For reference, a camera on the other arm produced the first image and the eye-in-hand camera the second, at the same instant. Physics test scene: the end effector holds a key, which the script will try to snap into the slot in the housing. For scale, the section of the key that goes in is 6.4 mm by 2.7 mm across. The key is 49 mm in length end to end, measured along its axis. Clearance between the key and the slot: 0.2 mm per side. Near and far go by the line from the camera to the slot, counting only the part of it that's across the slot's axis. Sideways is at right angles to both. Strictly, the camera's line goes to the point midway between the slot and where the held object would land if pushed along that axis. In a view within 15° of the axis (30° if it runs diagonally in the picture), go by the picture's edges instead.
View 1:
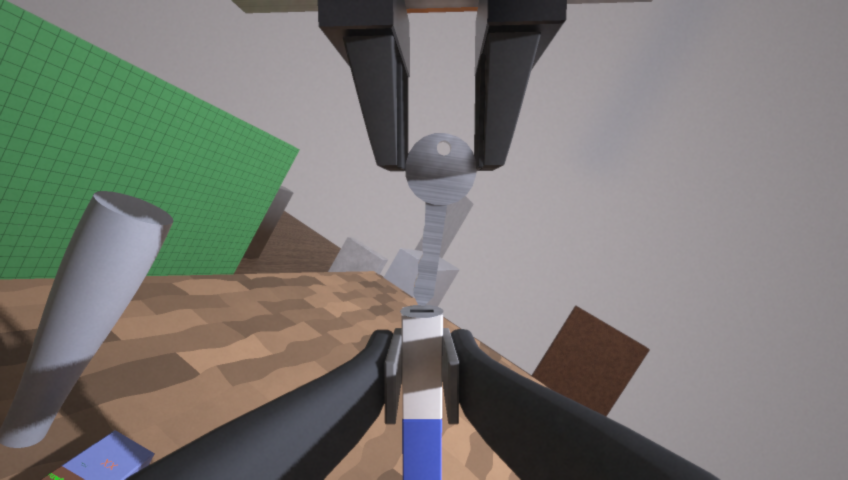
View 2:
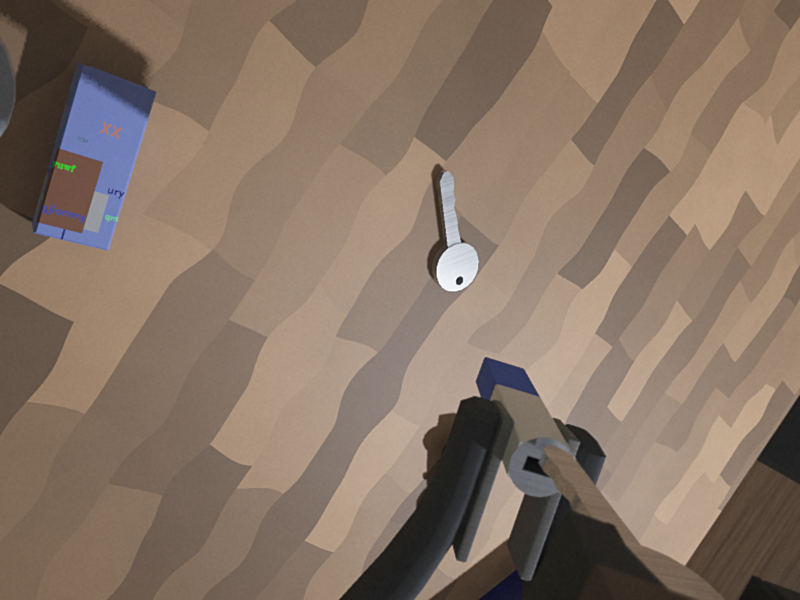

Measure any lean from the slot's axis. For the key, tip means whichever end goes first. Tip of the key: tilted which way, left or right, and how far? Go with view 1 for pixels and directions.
8° to the left
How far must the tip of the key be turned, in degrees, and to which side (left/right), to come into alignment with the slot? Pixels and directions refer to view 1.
8 degrees, right
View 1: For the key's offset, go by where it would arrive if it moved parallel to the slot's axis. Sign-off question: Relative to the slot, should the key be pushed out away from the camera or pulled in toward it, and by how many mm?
In toward the camera, 4 mm
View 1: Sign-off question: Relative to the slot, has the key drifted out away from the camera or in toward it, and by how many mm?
Out away from the camera, 4 mm
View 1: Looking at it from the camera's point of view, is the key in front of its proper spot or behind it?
behind
